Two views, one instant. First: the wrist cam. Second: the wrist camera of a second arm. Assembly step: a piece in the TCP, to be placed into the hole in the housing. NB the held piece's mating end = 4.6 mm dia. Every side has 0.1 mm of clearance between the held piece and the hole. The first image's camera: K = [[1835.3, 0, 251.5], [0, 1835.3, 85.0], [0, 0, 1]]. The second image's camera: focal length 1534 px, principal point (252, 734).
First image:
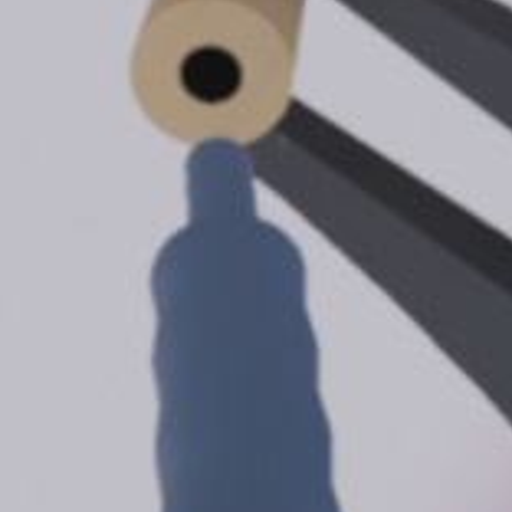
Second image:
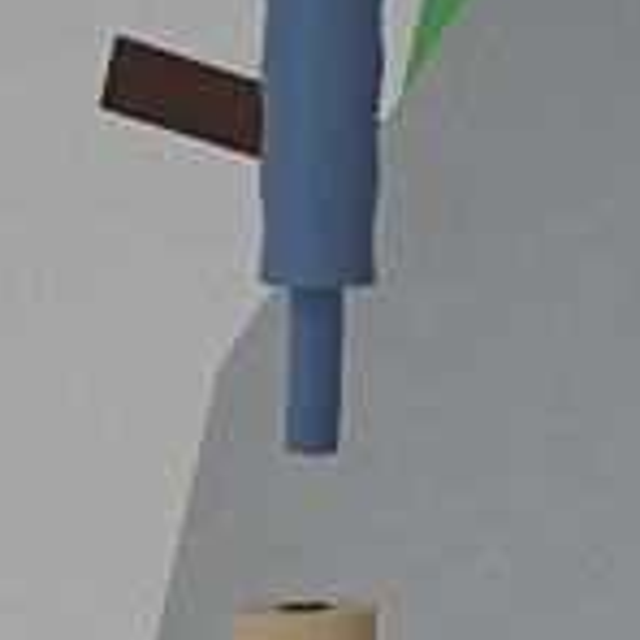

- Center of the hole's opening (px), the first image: (210, 74)
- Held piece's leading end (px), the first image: (218, 164)
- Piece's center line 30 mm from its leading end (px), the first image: (243, 450)
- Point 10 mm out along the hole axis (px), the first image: (196, 131)
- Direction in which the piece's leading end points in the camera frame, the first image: [-0.06, -0.47, 0.88]
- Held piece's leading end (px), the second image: (312, 450)
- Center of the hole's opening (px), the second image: (305, 607)
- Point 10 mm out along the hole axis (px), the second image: (303, 493)
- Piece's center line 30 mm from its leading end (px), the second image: (322, 66)
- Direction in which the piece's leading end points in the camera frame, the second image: [-0.01, 0.92, 0.38]
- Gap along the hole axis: 13.8 mm
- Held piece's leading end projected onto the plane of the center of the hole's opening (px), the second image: (314, 610)
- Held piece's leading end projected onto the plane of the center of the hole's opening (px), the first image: (236, 83)
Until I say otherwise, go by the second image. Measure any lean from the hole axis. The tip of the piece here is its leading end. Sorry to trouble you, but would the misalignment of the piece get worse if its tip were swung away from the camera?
Yes
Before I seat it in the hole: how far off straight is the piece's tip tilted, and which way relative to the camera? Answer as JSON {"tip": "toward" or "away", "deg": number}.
{"tip": "away", "deg": 9}
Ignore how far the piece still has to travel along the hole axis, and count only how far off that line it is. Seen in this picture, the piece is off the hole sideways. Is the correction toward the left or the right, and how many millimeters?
Toward the left, 0.8 mm
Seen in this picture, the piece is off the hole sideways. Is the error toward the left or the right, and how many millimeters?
Toward the right, 0.8 mm
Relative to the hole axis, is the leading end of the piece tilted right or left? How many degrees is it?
Left, 2 degrees
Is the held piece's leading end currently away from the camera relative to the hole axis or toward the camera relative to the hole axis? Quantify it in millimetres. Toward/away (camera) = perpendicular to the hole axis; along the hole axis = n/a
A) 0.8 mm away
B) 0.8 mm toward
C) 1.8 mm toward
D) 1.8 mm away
C
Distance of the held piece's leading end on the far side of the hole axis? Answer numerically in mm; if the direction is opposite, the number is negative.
-1.8
